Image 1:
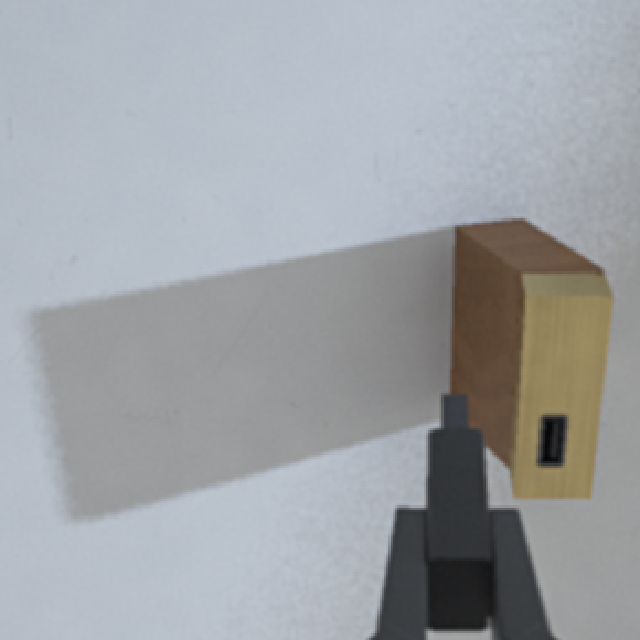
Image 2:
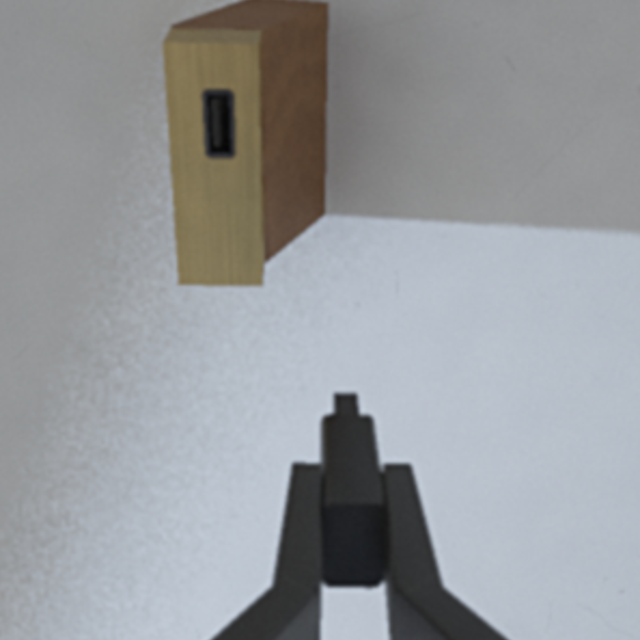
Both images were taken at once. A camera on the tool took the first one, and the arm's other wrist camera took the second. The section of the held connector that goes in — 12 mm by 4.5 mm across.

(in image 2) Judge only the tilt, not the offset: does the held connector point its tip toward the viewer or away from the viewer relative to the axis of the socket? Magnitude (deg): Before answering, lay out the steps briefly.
If it were straight, the held connector would be seen about 30° from end-on
It's seen about 24° from end-on
Its rear end leans 30 - 24 = 6° toward the viewer, so its tip points away from the viewer
So: Away, 6°

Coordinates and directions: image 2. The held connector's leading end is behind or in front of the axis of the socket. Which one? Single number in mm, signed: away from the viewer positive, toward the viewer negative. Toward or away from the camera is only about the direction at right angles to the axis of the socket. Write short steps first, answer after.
Image 2: tip at (344, 423), socket at (219, 124)
Image 1: tip at (453, 423), socket at (552, 441)
Let g be the gap along the axis, d the offset away from image 2's camera, and s the offset to the right in image 2
s ≈ 29.1 mm
In image 2 it looks 41.8 mm out along the axis: 0.27 g + 0.94 d - 0.22 s = 41.8
In image 1 it looks -6.7 mm out along the axis: 0.48 g - 0.83 d - 0.3 s = -6.7
Solving: g = 62.1 mm, d = 33.5 mm
So: 33.5

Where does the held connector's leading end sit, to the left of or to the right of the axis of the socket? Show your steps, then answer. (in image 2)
Tip at (344, 423), socket at (219, 124)
Gap along the axis ≈ 62.5 mm
Pushed straight in, it lands at (339, 287)
Its miss has a component of 132.5 px to the right
Scale that way ≈ 4.56 px/mm
Offset = 132.5 / 4.56 = 29.1 mm
So: Right

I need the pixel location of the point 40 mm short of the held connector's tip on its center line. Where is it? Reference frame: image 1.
(457, 574)

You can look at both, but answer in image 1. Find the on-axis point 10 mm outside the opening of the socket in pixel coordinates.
(556, 461)

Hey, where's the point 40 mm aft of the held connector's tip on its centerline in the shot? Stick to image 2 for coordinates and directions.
(352, 530)

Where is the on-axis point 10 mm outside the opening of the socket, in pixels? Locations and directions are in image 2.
(215, 137)

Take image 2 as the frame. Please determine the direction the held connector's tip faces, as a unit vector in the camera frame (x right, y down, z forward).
[-0.02, -0.47, 0.88]

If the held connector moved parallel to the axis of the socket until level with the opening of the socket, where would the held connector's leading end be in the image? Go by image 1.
(446, 294)

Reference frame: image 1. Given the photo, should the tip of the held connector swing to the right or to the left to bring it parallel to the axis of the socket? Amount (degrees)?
Left, 1°

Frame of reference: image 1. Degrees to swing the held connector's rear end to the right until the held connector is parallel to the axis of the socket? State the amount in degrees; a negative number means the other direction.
1
